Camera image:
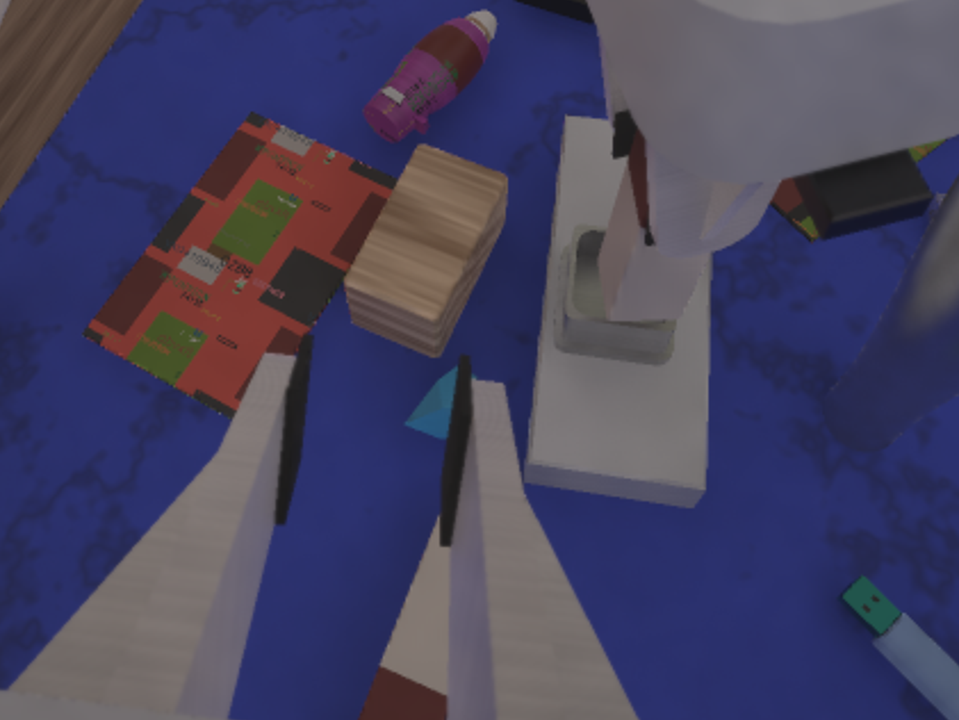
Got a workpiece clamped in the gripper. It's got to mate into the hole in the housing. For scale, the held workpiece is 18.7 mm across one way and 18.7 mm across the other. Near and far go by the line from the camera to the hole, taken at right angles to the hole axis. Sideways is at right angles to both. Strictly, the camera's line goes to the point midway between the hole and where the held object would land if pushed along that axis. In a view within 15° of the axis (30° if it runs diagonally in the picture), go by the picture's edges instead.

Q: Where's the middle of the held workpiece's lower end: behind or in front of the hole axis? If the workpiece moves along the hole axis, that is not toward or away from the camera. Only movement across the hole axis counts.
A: In front
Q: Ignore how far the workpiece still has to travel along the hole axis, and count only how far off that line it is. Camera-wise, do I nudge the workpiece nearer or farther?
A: farther
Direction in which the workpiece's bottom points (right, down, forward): [0.01, 0.54, 0.84]
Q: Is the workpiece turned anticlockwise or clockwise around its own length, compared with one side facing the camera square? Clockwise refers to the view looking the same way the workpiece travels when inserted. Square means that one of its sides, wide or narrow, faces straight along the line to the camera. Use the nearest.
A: Anticlockwise
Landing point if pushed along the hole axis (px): (632, 304)
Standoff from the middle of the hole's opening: 9.6 mm
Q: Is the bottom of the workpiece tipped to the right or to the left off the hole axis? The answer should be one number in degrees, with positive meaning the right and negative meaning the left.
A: -1
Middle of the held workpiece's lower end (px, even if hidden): (638, 288)
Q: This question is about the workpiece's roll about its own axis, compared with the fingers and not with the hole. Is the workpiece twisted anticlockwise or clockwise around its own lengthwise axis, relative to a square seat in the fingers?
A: Clockwise
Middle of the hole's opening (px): (623, 276)
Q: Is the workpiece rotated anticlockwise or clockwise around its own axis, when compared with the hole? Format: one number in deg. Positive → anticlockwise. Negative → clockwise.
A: 12
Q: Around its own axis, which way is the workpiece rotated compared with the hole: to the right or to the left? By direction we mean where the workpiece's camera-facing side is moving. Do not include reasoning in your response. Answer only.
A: Right
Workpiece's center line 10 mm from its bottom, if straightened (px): (644, 270)
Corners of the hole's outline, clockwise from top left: (578, 228), (674, 240), (670, 327), (570, 313)
